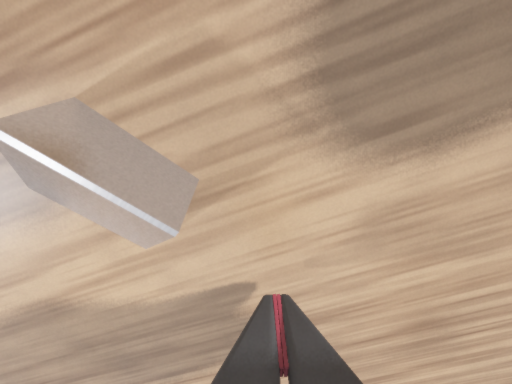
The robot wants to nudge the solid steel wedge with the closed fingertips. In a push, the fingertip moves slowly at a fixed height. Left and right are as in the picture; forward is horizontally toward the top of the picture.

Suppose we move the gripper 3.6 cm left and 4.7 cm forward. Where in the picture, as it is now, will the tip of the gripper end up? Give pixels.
(168, 201)

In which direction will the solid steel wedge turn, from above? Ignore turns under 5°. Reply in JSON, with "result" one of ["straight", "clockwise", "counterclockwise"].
{"result": "counterclockwise"}
